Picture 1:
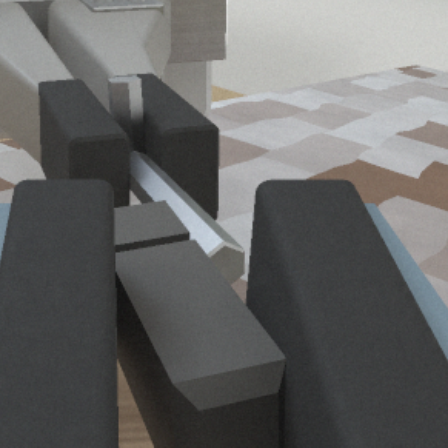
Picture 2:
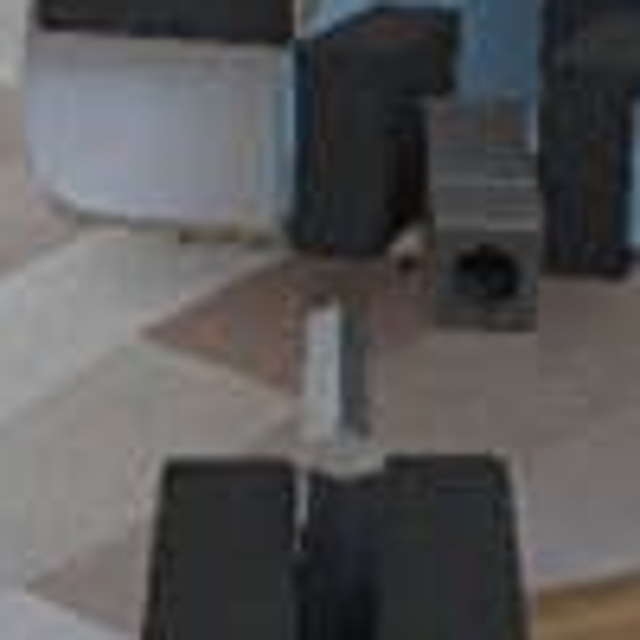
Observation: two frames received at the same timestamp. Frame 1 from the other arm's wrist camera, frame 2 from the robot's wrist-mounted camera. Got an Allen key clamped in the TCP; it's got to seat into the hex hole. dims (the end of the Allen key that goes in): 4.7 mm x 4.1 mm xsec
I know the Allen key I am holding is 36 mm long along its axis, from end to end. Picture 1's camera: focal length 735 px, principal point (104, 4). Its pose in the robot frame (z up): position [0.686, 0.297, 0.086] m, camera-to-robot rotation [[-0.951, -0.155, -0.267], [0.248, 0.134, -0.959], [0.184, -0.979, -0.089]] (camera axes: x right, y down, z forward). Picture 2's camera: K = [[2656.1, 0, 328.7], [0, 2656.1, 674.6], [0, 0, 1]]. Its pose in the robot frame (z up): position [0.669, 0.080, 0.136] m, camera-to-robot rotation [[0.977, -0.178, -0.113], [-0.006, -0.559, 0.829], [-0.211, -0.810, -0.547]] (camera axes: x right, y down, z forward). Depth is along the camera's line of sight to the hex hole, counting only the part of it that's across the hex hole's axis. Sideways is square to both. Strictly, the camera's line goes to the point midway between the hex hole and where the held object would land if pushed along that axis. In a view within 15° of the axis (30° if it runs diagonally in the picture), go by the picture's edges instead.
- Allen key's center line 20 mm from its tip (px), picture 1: (160, 195)
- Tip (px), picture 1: (226, 266)
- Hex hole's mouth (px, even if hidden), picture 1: (126, 245)
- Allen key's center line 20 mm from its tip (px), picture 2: (335, 499)

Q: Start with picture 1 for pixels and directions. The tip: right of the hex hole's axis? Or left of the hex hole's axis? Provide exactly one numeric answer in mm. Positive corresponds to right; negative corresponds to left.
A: 6.3
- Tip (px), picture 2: (337, 332)
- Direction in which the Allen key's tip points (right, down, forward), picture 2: [0.01, -0.60, 0.80]
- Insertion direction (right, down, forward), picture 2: [0.00, -0.53, 0.85]
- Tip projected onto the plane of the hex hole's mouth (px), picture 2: (337, 329)
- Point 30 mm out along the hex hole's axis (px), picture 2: (512, 499)

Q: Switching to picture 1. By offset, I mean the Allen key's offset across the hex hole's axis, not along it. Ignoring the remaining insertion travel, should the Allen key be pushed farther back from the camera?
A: No.

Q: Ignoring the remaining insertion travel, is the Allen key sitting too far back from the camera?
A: Yes.
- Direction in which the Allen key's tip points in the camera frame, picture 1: [0.23, 0.08, -0.97]
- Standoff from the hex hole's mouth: 0.3 mm
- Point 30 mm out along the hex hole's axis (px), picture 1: (63, 133)
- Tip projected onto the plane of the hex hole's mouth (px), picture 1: (227, 267)
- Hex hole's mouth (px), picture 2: (485, 279)

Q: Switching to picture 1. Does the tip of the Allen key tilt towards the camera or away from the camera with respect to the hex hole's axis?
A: Towards

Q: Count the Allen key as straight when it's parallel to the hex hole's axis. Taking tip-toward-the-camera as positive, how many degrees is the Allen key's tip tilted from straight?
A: 4 degrees
